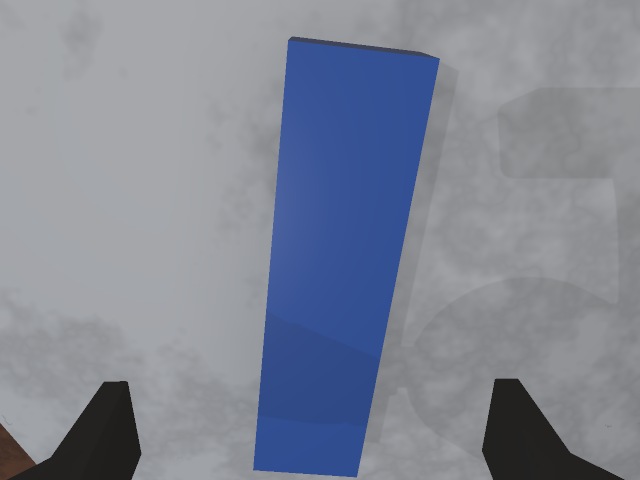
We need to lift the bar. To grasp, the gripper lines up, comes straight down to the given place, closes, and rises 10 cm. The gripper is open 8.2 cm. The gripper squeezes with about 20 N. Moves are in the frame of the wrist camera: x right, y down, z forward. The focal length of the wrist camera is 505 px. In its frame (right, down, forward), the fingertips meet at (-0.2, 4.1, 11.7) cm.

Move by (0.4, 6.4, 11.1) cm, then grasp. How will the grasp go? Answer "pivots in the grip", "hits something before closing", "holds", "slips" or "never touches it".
never touches it
